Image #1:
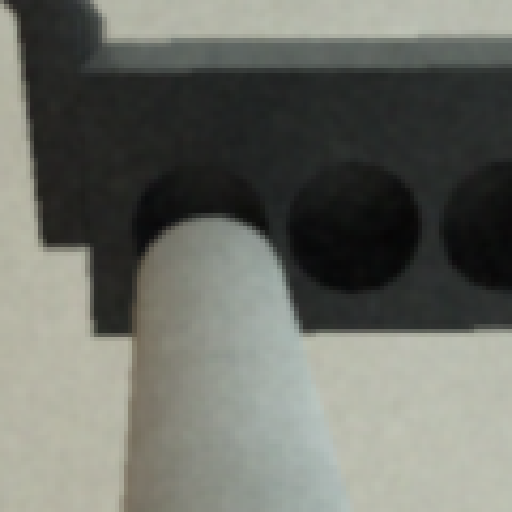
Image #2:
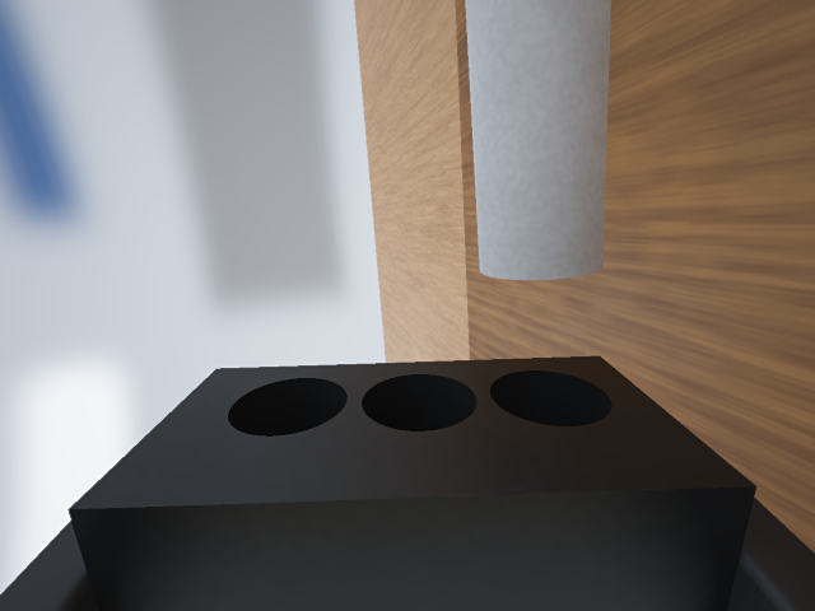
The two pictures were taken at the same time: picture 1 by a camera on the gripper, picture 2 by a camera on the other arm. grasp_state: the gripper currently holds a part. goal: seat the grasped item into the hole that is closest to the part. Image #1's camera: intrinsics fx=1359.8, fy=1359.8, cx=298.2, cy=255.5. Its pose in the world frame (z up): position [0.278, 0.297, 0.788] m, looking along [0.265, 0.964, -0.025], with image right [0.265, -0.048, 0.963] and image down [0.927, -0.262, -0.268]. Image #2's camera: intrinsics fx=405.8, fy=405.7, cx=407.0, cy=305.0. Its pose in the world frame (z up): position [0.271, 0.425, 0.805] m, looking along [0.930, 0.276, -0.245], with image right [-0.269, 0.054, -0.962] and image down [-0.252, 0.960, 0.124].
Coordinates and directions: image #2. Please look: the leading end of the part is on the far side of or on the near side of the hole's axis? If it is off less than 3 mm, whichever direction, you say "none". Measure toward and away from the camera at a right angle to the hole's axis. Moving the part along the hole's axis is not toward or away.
none
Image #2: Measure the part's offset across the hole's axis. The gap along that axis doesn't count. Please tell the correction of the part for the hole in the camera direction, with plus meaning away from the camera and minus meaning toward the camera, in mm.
-1.0 mm
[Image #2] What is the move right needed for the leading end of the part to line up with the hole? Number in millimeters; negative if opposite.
2.3
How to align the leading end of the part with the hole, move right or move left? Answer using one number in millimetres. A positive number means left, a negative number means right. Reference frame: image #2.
-2.3
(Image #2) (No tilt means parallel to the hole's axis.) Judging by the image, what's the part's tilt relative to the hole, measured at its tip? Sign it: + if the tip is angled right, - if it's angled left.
4°
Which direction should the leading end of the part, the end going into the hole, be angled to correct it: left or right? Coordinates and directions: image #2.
left
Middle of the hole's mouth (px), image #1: (200, 230)
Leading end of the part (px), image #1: (210, 288)
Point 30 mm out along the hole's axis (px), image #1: (186, 308)
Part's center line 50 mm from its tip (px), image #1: (233, 493)
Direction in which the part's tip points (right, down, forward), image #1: [-0.09, -0.27, 0.96]
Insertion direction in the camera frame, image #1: [-0.02, -0.27, 0.96]
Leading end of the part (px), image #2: (538, 266)
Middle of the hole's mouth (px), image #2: (548, 394)
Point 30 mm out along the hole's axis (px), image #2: (563, 171)
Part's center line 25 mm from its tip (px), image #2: (535, 56)
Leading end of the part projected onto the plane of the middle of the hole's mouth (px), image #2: (531, 389)
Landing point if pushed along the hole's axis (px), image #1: (216, 244)
